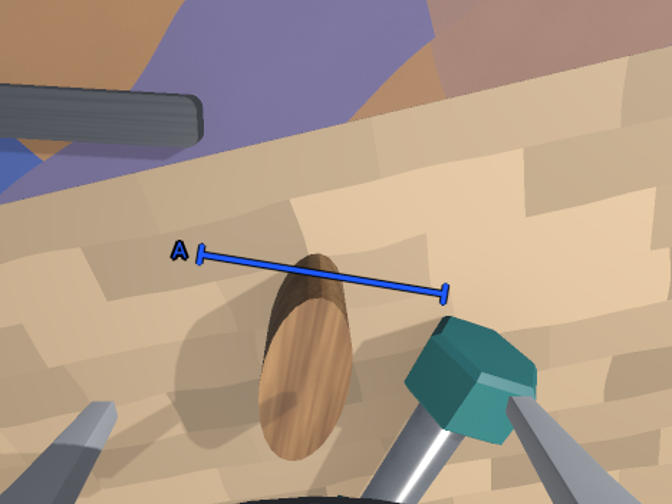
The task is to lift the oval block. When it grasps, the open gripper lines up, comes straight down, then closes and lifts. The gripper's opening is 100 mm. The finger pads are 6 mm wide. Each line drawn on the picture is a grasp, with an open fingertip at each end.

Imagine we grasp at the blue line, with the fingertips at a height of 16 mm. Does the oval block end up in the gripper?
No.
